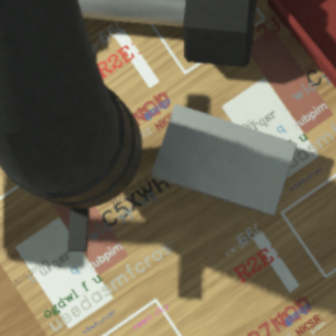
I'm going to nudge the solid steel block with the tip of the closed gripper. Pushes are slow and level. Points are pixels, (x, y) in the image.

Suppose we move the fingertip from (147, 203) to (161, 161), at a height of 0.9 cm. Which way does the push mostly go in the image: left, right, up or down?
up

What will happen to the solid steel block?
It slides, and turns clockwise by about 25° (seen from above).
